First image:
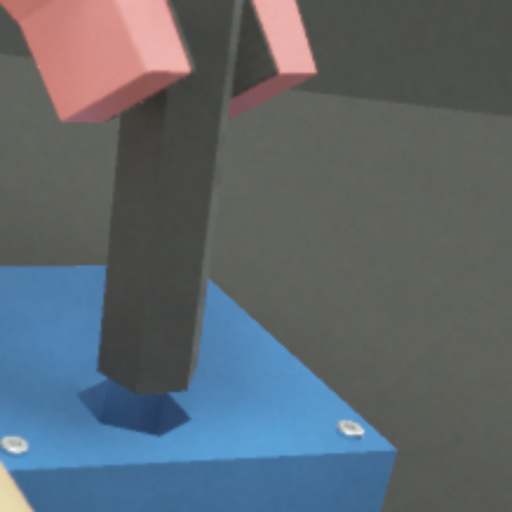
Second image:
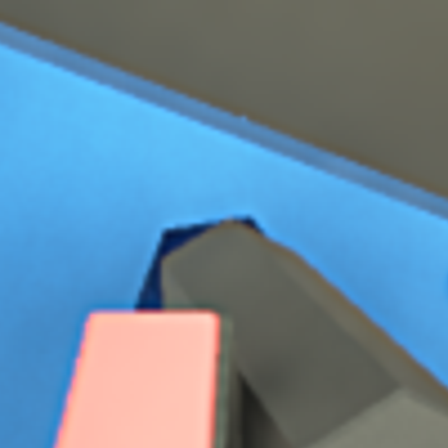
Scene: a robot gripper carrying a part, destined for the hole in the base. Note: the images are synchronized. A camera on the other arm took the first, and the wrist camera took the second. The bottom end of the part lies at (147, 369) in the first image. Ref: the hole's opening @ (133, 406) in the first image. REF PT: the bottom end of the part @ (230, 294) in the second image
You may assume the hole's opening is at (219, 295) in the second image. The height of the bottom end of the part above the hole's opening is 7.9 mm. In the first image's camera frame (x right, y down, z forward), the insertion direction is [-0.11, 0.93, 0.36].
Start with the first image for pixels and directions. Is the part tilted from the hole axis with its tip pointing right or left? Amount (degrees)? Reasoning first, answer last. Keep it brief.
Tip at (147, 369)
50 mm back along its center line: (178, 79)
If it were straight, that would be at (208, 72)
The difference has a component of 27.8 px left
At about 6.92 px/mm, that's 27.8 / 6.92 = 4.0 mm
Its rear end leans asin(4.0 / 50) = 5° that way, so its tip points right
=> right, 5 deg
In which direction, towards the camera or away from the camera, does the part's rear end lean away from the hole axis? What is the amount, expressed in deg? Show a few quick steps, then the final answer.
If it were straight, the part would be seen about 64° from end-on
It's seen about 58° from end-on
Its rear end leans 64 - 58 = 6° towards the camera, so its tip points away from the camera
=> towards, 6 deg
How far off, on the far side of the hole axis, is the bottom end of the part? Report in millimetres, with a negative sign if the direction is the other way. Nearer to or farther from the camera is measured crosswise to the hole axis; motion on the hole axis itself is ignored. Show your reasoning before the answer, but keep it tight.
The first image: tip at (147, 369), hole at (133, 406)
The second image: tip at (230, 294), hole at (219, 295)
Let g be the gap along the axis, d the offset away from the first image's camera, and s the offset to the right in the first image
s ≈ 0.9 mm
In the first image it looks 6.2 mm out along the axis: 0.89 g + 0.46 d = 6.2
In the second image it looks 1.2 mm across the axis (right is positive): -0.88 d - 0.47 s = 1.2
Solving: g = 7.9 mm, d = -1.8 mm
=> -1.8
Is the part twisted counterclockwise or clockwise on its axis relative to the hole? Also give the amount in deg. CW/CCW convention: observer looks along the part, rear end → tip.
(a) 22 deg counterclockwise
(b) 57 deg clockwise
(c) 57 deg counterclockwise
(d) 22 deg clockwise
a
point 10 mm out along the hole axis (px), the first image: (144, 352)
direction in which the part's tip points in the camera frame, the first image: [-0.01, 0.90, 0.44]
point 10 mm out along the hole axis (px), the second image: (222, 316)
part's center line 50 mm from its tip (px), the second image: (343, 432)
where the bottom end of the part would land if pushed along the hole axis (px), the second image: (227, 279)
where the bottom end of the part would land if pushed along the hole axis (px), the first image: (138, 413)
